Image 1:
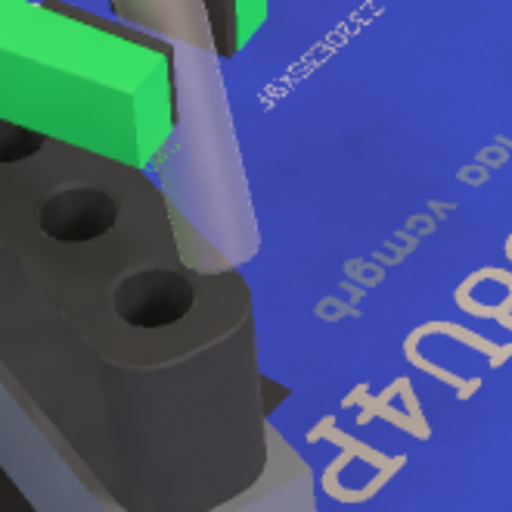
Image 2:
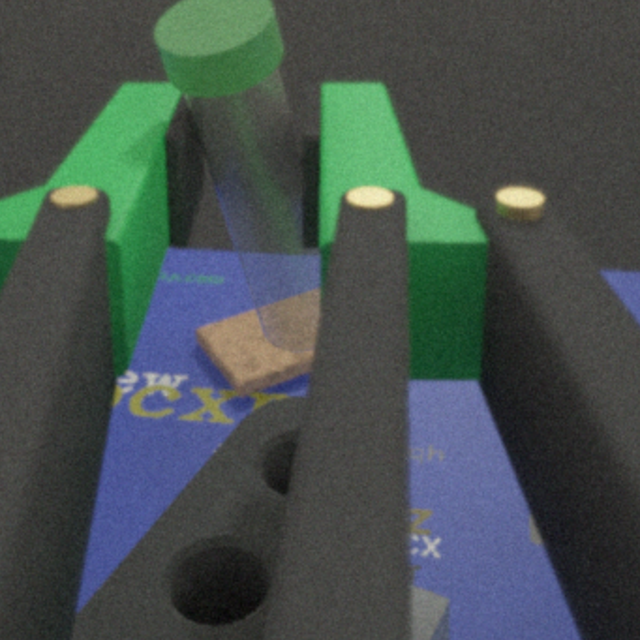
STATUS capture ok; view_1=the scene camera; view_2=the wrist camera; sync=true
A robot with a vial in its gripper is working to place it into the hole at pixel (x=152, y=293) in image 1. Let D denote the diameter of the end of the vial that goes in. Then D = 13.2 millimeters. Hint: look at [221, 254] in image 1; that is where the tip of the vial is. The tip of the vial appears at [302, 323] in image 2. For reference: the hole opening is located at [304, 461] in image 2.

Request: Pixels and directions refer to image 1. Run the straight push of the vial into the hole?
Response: Not yet. Tilt the vial's top 7° right and 15° towards the camera, pivoting on its lower end. Shift the vial 12 mm left and 9 mm away from the camera. Then guide it straight in.
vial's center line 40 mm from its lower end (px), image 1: [164, 26]
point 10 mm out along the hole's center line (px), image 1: [146, 250]
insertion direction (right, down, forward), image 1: [0.07, 0.67, 0.74]
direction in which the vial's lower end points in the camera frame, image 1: [0.21, 0.82, 0.53]
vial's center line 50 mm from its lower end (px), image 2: [231, 81]
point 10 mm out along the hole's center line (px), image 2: [301, 410]
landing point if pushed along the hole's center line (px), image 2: [307, 400]
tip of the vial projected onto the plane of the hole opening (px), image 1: [228, 323]
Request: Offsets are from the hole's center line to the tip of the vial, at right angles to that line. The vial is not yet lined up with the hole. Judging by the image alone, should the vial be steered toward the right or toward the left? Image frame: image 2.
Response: Toward the left
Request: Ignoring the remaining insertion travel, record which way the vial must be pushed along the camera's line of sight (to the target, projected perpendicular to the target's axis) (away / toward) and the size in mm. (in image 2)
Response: Toward, 15 mm
